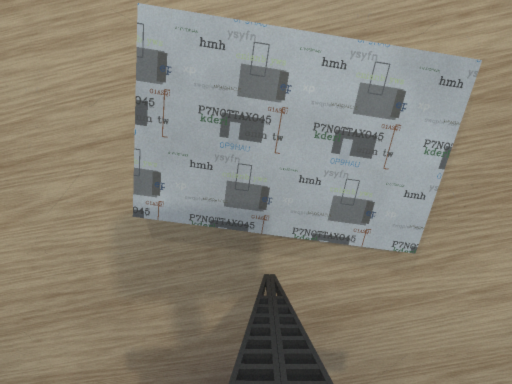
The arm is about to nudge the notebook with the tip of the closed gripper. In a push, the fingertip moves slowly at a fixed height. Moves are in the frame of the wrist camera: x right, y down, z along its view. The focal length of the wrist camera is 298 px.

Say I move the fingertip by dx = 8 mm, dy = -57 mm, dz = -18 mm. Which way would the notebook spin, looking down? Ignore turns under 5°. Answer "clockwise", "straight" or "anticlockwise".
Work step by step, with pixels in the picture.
The push goes from [269, 277] to [285, 176].
In the picture, it goes mostly up.
The center of mass is at [292, 142].
The push's line passes through the center of mass.
Pushing up, through the center of mass, slides it with almost no turn.
Answer: straight

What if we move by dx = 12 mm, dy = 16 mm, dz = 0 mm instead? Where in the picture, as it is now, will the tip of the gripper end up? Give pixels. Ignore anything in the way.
[290, 305]
